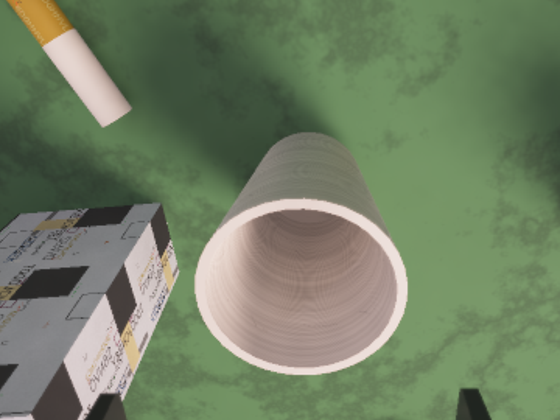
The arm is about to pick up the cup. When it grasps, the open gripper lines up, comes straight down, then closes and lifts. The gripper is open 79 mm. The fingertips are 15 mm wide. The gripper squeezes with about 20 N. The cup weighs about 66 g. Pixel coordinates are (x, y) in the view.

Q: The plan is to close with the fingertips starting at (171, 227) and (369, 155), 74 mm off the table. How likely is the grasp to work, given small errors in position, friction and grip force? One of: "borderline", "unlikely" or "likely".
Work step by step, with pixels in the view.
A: Way in: clear.
The fingers overlap it by 27 mm from their tips.
They meet a corner or a slope.
That's too steep for friction to hold.
Answer: unlikely
